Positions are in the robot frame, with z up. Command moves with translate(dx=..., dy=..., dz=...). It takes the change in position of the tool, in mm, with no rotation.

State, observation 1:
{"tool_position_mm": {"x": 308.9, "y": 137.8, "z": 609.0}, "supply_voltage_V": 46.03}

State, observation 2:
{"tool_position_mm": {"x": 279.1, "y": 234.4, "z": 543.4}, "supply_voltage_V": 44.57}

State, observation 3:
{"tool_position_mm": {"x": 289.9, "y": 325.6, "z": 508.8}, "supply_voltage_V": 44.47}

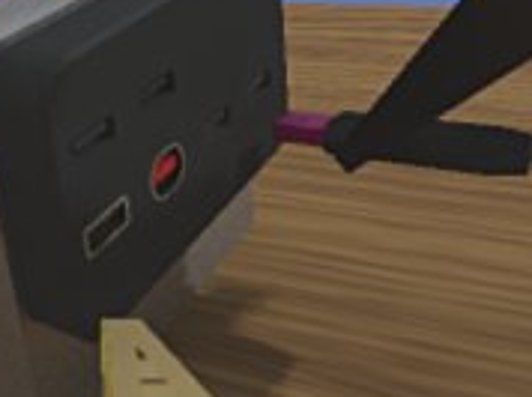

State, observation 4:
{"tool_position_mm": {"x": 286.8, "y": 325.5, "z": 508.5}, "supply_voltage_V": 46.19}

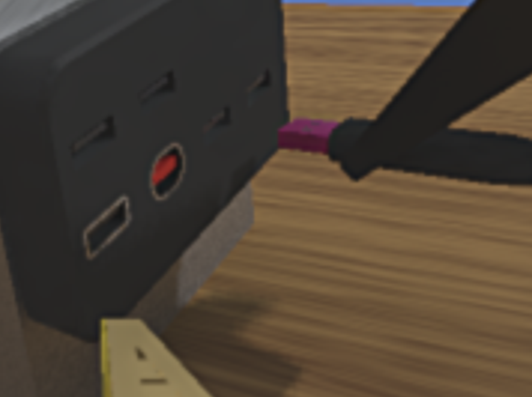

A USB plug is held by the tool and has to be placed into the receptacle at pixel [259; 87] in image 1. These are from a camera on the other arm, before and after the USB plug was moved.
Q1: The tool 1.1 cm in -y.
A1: translate(dx=0.0, dy=-11.0, dz=0.0)
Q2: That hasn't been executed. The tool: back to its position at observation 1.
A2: translate(dx=22.1, dy=-187.7, dz=100.5)
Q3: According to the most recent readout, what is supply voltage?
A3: 46.19 V
